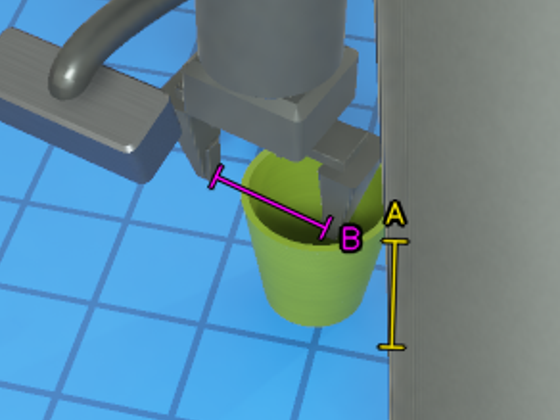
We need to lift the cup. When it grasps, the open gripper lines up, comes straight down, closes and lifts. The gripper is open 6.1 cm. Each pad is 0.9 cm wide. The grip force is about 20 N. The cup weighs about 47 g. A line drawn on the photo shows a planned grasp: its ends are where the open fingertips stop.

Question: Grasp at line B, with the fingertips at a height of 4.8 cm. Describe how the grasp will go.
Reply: It's held firmly, and lifts cleanly.
